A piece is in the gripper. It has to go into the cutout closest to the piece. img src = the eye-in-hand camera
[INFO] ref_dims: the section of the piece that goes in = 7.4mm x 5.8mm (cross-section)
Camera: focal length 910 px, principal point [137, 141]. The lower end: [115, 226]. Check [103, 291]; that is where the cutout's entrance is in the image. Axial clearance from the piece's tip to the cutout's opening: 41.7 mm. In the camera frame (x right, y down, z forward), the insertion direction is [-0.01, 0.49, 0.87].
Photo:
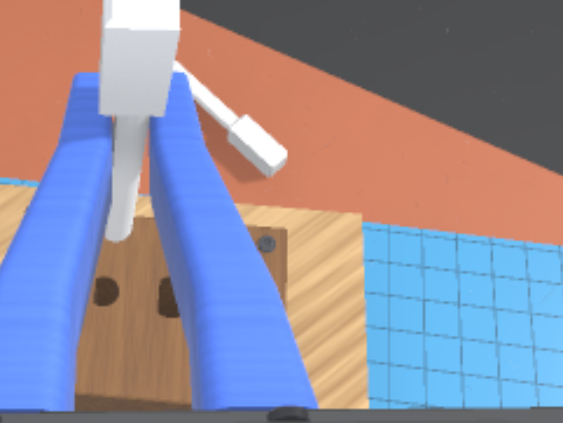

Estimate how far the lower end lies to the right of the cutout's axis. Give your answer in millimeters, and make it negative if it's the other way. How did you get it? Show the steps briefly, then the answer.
Lower end at [115, 226], cutout at [103, 291]
Gap along the axis ≈ 41.7 mm
Pushed straight in, it lands at [117, 291]
Its miss has a component of 14.0 px to the right
Scale that way ≈ 3.85 px/mm
Offset = 14.0 / 3.85 = 3.6 mm
Answer: 3.6
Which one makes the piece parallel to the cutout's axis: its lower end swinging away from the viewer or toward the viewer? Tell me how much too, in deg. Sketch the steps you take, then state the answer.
Lower end at [115, 226]
50 mm back along its center line: [127, 117]
If it were straight, that would be at [110, 108]
The difference has a component of 10.4 px toward the viewer
At about 5.0 px/mm, that's 10.4 / 5.0 = 2.1 mm
Its rear end leans asin(2.1 / 50) = 2° that way, so its lower end points away from the viewer
Answer: toward, 2 degrees
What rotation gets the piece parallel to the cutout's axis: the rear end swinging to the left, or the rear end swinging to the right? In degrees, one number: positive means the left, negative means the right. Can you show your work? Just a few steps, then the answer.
Lower end at [115, 226]
50 mm back along its center line: [127, 117]
If it were straight, that would be at [110, 108]
The difference has a component of 16.4 px to the right
At about 5.83 px/mm, that's 16.4 / 5.83 = 2.8 mm
Its rear end leans asin(2.8 / 50) = 3° that way, so its lower end points to the left
Answer: 3
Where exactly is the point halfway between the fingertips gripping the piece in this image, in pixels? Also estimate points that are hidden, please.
[130, 108]
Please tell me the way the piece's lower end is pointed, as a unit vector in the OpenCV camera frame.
[-0.07, 0.45, 0.89]
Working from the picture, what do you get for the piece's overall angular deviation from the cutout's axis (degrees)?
4 degrees
